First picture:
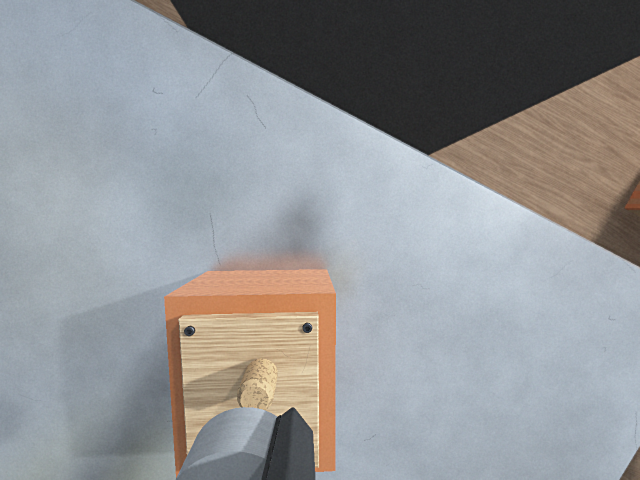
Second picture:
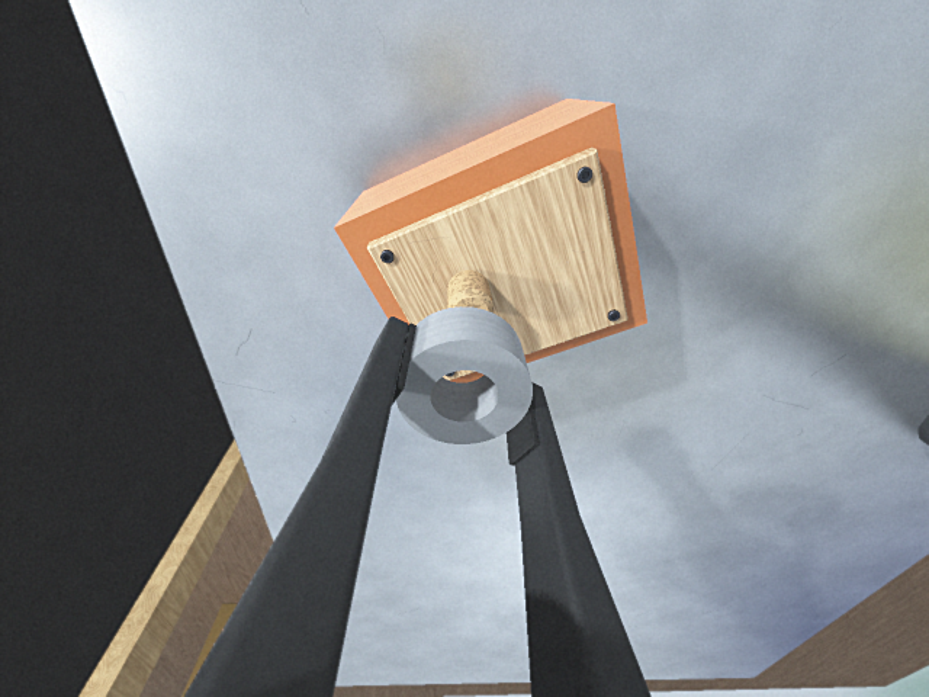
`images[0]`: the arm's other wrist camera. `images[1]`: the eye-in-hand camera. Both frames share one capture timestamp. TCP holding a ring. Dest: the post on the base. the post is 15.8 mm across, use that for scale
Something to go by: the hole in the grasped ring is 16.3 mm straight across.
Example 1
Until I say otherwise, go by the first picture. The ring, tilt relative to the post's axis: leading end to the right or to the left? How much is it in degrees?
0.0°

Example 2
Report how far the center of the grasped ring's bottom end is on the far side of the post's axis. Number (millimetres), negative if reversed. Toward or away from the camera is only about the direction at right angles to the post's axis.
-3.5

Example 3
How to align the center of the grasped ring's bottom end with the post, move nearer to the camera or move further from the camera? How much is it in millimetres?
Further, 3.5 mm

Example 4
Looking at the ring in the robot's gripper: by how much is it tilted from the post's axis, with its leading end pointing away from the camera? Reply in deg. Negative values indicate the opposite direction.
0.0

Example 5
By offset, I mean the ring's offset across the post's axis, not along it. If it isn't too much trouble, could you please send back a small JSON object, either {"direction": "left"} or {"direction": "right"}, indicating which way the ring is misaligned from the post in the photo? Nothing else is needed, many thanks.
{"direction": "right"}

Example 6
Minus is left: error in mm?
2.0 mm
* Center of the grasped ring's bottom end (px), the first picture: [245, 455]
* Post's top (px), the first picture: [254, 399]
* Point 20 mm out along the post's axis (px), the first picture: [243, 439]
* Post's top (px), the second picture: [470, 313]
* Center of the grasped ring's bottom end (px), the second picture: [462, 359]
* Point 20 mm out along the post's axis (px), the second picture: [474, 346]
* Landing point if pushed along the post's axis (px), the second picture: [459, 309]
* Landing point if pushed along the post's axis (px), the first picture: [261, 393]
